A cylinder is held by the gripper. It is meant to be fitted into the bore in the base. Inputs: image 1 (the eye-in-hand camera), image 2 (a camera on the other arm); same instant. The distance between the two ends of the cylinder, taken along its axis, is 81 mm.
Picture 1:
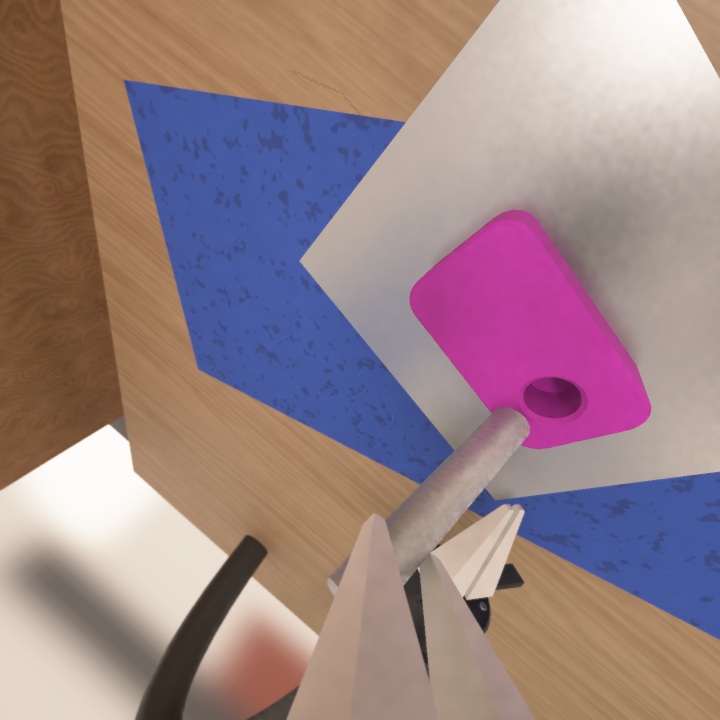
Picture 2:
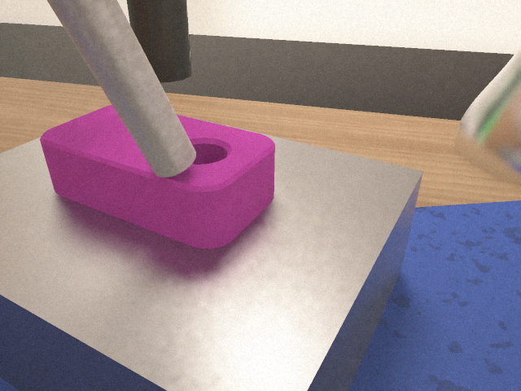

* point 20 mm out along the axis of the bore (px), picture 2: (196, 91)
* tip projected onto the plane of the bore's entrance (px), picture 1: (512, 418)
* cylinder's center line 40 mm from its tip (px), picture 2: (105, 39)
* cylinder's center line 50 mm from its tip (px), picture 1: (425, 515)
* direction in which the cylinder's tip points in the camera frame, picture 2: [0.31, 0.71, 0.64]
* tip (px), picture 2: (176, 163)
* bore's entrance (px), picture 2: (201, 150)
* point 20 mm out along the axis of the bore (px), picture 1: (549, 440)
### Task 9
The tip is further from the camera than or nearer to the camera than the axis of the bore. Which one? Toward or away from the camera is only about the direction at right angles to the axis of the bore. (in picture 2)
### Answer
nearer
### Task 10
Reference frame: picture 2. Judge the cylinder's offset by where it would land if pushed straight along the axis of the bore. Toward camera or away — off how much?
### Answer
13 mm toward the camera.
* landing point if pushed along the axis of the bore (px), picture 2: (176, 170)
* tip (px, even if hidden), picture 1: (511, 421)
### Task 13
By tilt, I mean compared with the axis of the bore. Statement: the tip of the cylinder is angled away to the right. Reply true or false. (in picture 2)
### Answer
true
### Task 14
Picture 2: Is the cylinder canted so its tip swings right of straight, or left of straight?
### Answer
Right
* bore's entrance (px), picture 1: (551, 401)
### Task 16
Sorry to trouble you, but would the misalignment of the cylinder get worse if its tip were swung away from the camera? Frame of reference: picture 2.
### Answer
Yes
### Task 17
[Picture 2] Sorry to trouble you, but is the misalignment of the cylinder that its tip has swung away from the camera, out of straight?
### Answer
Yes
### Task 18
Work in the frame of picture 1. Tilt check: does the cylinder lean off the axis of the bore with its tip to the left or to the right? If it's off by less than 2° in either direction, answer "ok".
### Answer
right
